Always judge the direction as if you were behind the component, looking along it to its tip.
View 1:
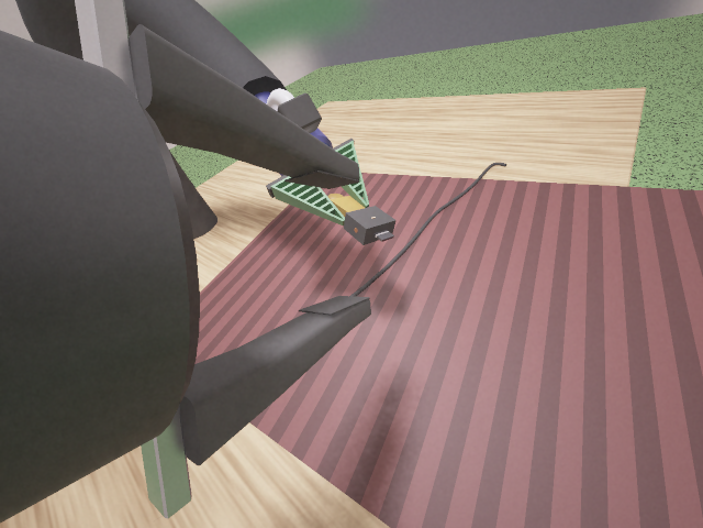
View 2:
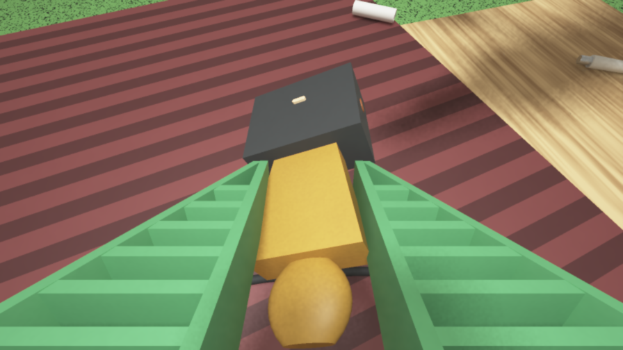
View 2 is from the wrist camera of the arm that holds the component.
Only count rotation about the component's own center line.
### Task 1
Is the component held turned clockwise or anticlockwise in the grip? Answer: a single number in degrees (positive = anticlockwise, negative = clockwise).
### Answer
22

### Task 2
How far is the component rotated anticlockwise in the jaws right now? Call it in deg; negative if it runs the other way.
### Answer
22

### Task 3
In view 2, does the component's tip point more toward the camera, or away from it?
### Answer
Away
